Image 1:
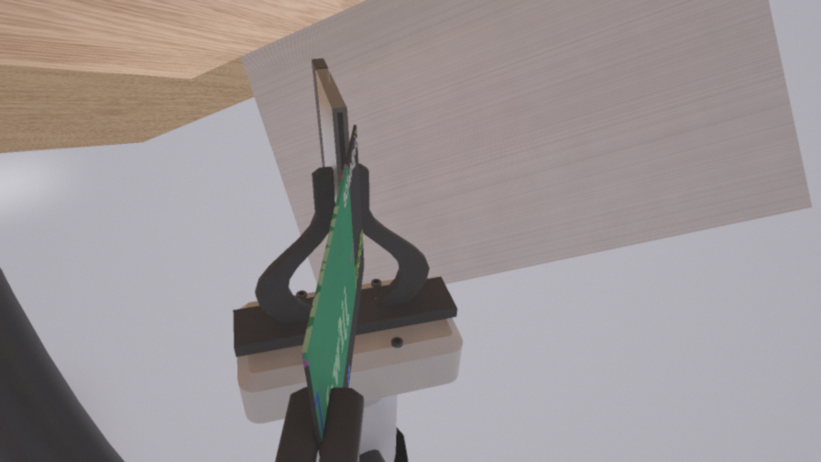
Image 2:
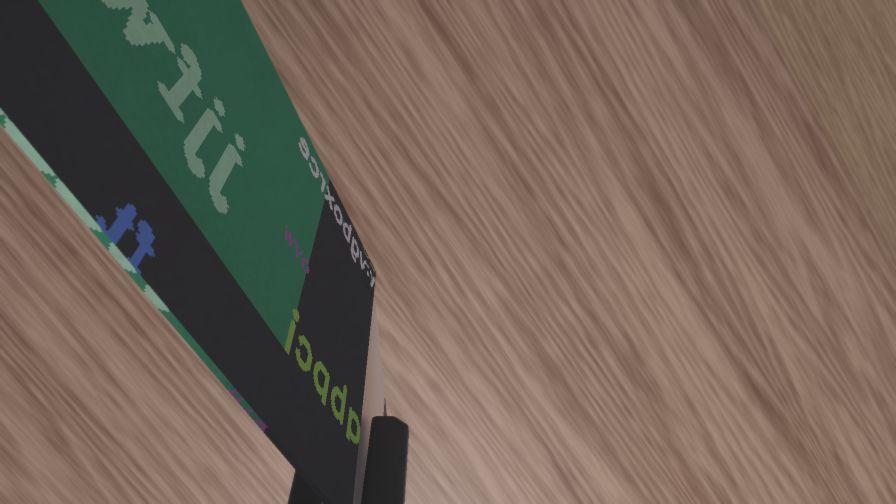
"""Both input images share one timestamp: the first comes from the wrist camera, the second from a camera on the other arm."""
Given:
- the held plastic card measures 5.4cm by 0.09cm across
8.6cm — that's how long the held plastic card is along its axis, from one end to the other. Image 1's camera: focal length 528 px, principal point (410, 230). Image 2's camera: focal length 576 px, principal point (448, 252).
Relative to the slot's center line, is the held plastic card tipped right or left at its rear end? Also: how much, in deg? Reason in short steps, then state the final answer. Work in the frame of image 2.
Tip at (364, 372)
50 mm back along its center line: (209, 116)
If it were straight, that would be at (327, 96)
The difference has a component of 121.7 px left
At about 8.54 px/mm, that's 121.7 / 8.54 = 14.3 mm
Its rear end leans asin(14.3 / 50) = 17° that way, so its tip points right
=> 17° left
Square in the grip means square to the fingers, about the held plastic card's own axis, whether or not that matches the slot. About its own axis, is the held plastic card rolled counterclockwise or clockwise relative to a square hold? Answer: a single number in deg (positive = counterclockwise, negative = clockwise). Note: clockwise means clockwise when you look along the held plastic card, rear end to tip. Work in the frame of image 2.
0
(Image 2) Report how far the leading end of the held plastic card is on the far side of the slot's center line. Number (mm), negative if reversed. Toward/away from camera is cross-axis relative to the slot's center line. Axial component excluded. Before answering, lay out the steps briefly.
Image 2: tip at (364, 372), slot at (350, 396)
Image 1: tip at (359, 201), slot at (345, 189)
Let g be the gap along the axis, d the offset away from image 2's camera, and s the offset to the right in image 2
s ≈ 3.0 mm
In image 2 it looks 3.4 mm out along the axis: 0.64 g + 0.77 d - 0.02 s = 3.4
In image 1 it looks 4.9 mm out along the axis: 0.53 g - 0.85 d + 0.02 s = 4.9
Solving: g = 7.0 mm, d = -1.3 mm
=> -1.3
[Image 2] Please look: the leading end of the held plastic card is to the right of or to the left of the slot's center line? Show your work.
Tip at (364, 372), slot at (350, 396)
Gap along the axis ≈ 7.1 mm
Pushed straight in, it lands at (367, 398)
Its miss has a component of 16.8 px right
Scale that way ≈ 5.62 px/mm
Offset = 16.8 / 5.62 = 3.0 mm
=> Right
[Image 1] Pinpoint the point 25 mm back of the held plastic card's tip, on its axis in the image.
(351, 249)
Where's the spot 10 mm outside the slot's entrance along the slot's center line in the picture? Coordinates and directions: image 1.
(351, 205)
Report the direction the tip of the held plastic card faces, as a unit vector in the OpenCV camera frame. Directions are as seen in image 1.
[0.01, -0.60, 0.80]
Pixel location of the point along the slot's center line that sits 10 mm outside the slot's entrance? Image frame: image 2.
(344, 358)
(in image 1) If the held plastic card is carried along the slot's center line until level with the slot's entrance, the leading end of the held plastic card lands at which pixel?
(355, 190)
